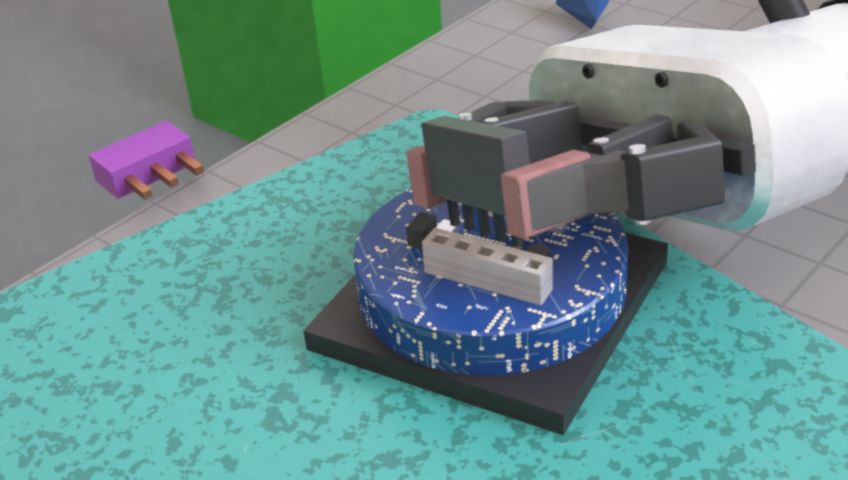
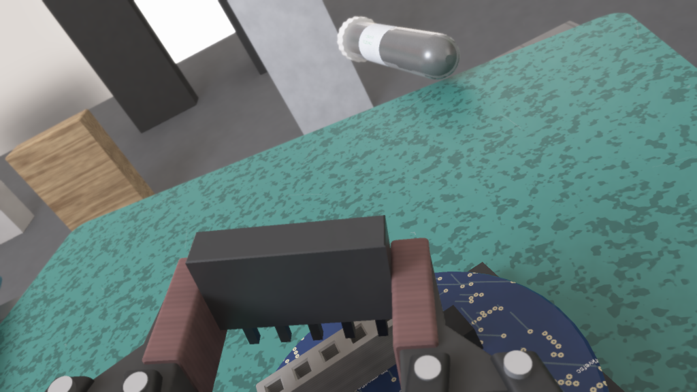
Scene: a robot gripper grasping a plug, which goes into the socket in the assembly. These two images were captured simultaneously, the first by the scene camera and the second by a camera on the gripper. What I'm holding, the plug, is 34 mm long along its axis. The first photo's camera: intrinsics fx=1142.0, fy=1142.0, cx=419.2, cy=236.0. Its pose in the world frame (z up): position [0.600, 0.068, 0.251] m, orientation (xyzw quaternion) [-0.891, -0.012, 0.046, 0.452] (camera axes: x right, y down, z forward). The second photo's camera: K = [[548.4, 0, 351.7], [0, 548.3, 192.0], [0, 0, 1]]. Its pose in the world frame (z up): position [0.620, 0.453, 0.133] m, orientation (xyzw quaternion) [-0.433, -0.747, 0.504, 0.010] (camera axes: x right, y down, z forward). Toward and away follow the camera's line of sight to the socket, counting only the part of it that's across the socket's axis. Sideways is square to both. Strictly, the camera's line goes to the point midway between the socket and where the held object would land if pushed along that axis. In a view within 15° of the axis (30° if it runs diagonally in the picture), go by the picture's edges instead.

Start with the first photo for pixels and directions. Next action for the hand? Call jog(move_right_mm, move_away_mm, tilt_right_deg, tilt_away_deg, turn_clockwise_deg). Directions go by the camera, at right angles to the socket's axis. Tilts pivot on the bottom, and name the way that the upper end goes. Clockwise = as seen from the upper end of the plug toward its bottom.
jog(0.0, 0.0, 5, -17, -26)
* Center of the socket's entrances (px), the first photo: [486, 250]
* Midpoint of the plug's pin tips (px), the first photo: [485, 234]
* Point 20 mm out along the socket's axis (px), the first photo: [483, 197]
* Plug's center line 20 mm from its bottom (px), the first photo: [477, 172]
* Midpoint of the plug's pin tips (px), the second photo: [318, 336]
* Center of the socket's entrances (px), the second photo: [329, 351]
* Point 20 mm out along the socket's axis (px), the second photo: [291, 297]
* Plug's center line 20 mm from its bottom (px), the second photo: [300, 283]
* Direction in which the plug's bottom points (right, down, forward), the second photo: [0.16, 0.75, 0.64]
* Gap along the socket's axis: 6 mm
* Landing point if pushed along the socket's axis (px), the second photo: [329, 351]
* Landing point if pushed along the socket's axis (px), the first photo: [486, 250]
